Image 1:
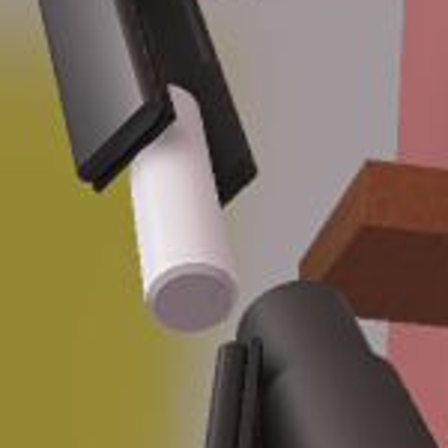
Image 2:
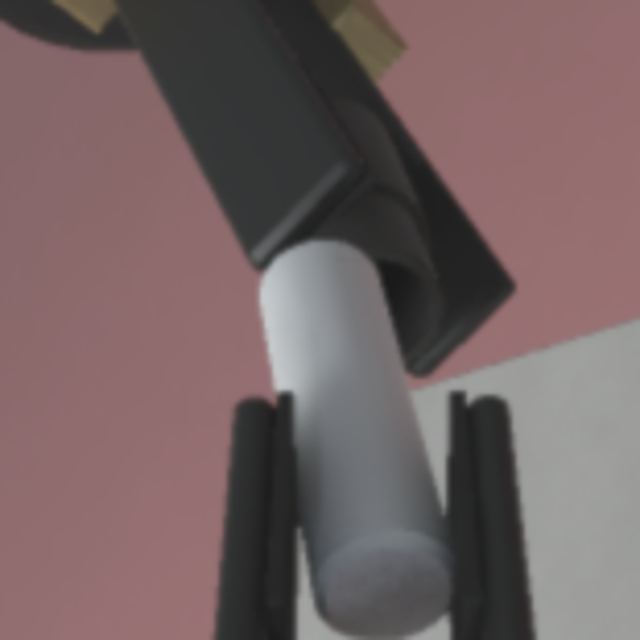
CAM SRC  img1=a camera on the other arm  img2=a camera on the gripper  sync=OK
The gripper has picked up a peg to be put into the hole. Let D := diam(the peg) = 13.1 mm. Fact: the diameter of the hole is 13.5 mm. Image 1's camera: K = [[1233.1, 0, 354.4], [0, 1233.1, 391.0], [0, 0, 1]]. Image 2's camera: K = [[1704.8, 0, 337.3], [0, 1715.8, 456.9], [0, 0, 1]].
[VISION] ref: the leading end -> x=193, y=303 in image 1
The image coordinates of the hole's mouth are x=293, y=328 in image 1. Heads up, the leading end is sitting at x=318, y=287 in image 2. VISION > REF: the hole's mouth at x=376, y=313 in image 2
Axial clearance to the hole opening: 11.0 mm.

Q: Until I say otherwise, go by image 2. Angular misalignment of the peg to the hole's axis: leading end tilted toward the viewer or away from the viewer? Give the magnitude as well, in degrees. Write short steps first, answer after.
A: If it were straight, the peg would be seen about 25° from end-on
It's seen about 33° from end-on
Its tail end leans 33 - 25 = 8° away from the viewer, so its leading end points toward the viewer
Answer: 8 deg toward
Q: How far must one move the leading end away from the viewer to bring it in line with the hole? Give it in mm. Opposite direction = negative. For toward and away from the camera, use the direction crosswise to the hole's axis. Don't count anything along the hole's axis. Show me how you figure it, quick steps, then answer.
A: Image 2: leading end at x=318, y=287, hole at x=376, y=313
Image 1: leading end at x=193, y=303, hole at x=293, y=328
Let g be the gap along the axis, d the offset away from image 2's camera, and s the offset to the right in image 2
s ≈ -5.4 mm
In image 2 it looks -4.6 mm out along the axis: 0.45 g + 0.89 d + 0.03 s = -4.6
In image 1 it looks 9.2 mm out along the axis: 0.63 g + 0.17 d - 0.76 s = 9.2
Solving: g = 10.9 mm, d = -10.5 mm
Answer: 10.5
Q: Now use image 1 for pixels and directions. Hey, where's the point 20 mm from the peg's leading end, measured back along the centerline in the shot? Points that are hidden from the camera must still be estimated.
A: x=178, y=218
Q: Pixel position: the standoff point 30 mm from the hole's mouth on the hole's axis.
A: x=242, y=218
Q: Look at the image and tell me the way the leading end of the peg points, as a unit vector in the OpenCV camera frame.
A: [0.20, 0.70, -0.69]
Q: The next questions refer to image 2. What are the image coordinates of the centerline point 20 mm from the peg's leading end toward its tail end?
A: x=343, y=396
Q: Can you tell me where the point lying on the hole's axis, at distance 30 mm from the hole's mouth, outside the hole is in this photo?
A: x=418, y=438
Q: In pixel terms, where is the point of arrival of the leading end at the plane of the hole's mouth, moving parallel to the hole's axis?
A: x=307, y=248
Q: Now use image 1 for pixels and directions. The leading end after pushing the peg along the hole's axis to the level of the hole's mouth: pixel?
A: x=209, y=348
